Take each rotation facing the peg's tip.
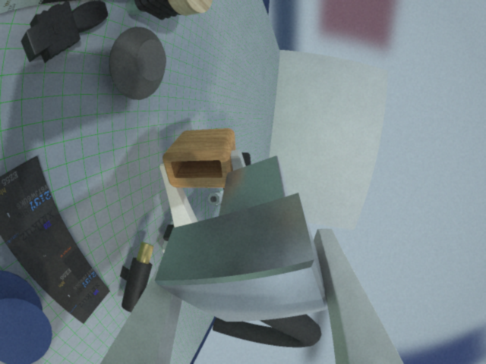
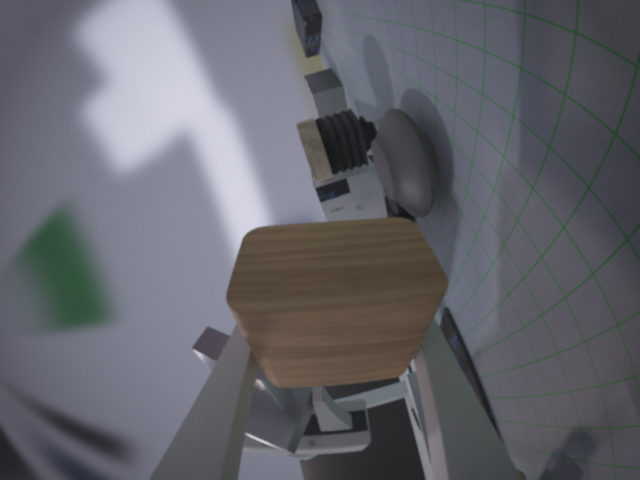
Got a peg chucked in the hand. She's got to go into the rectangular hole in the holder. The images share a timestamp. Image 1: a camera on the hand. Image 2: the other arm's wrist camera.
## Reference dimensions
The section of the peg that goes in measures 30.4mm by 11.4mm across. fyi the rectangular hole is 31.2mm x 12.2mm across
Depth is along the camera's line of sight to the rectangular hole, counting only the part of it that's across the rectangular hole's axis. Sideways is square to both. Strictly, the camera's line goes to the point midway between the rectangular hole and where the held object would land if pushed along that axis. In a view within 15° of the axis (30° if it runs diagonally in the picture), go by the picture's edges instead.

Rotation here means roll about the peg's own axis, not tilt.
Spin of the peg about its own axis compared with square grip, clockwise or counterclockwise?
Clockwise
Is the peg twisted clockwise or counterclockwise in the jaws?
Clockwise
